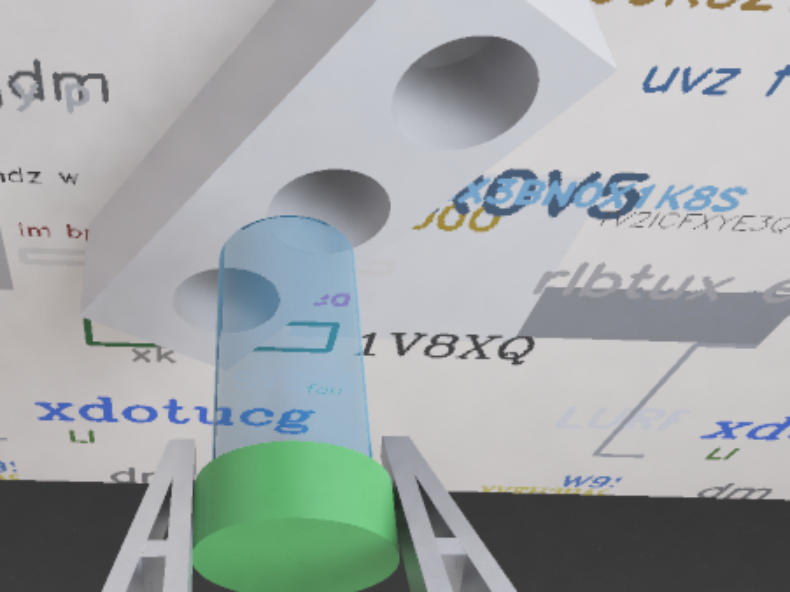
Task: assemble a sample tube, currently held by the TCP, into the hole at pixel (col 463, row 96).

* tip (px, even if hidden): (286, 259)
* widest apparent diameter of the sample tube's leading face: 121 px
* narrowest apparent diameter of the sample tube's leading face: 81 px
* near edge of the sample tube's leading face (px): (273, 218)
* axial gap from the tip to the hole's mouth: 2.9 cm
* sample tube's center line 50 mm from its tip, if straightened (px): (301, 485)
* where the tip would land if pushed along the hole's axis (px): (279, 158)
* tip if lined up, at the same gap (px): (490, 200)

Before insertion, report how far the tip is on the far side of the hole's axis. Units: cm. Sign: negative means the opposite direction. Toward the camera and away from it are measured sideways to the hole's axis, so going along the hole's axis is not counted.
+0.7

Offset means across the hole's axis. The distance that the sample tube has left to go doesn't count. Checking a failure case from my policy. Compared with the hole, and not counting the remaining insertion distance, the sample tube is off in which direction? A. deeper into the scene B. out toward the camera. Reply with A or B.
A

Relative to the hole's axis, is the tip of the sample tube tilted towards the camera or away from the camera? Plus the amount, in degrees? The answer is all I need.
away, 2 deg
